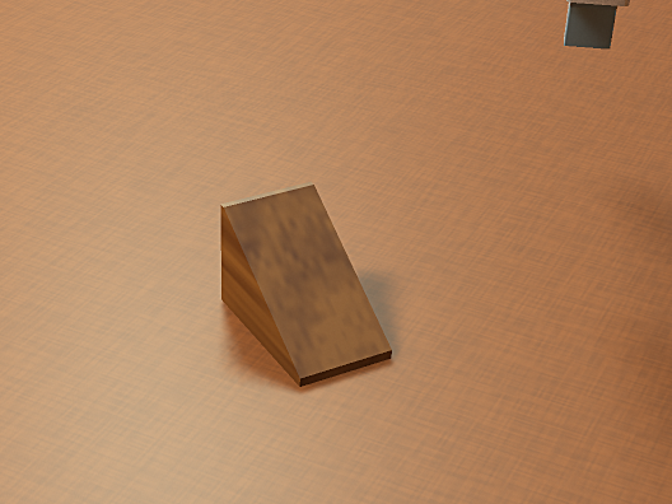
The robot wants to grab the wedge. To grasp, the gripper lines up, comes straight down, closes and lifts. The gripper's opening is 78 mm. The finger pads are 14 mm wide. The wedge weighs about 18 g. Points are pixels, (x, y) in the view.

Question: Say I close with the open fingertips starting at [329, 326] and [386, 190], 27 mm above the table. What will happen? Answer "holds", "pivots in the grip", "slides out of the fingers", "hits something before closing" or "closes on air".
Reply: closes on air
